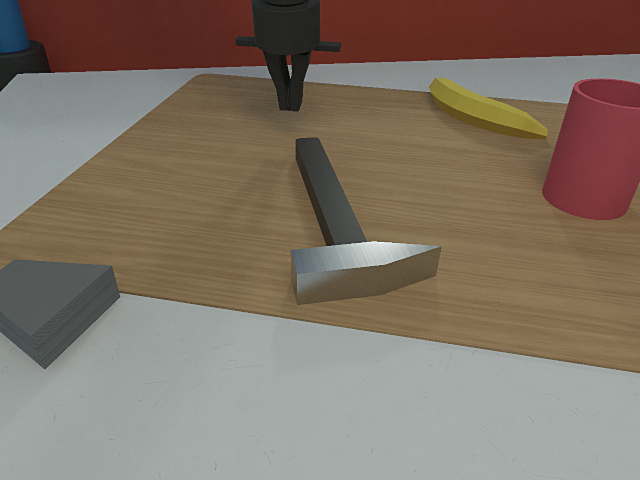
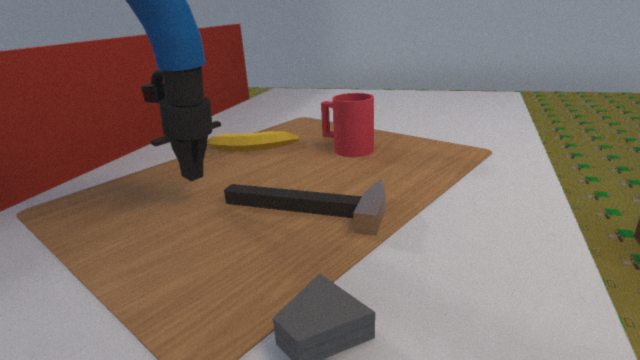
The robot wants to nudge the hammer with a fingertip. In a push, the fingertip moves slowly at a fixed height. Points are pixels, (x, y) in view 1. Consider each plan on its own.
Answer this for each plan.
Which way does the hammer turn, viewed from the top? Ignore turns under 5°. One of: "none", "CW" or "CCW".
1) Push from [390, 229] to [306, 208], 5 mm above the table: CCW
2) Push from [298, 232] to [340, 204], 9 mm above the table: CW
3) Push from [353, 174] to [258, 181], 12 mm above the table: CCW
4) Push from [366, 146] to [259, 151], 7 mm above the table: CCW
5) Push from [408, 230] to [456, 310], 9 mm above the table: CW
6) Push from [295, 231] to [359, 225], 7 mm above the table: CW
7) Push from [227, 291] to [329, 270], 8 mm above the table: none
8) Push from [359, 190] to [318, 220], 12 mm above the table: CCW
